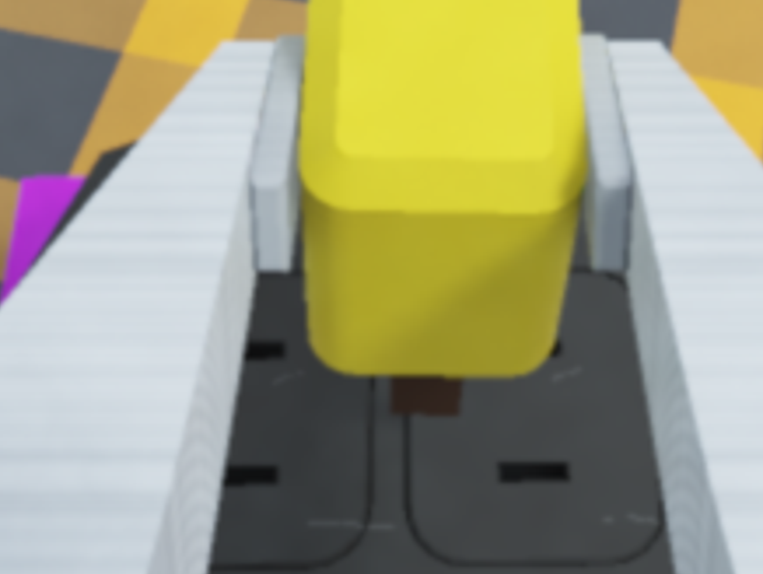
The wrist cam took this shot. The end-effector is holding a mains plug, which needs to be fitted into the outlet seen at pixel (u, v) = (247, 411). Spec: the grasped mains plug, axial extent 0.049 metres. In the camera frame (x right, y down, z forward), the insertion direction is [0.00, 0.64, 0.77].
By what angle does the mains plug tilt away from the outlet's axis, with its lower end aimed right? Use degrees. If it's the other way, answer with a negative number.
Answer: -2

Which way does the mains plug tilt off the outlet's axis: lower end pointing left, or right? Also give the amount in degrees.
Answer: 2 degrees left

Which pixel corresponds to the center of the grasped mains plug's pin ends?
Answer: (424, 344)

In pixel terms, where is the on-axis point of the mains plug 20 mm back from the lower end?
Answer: (431, 239)

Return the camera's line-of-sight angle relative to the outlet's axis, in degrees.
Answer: 25

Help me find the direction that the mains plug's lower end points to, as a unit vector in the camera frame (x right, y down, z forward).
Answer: [-0.04, 0.63, 0.77]

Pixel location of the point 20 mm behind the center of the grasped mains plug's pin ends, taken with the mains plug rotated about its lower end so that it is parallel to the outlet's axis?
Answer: (423, 237)

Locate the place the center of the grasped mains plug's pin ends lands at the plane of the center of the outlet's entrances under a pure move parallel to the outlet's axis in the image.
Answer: (425, 385)
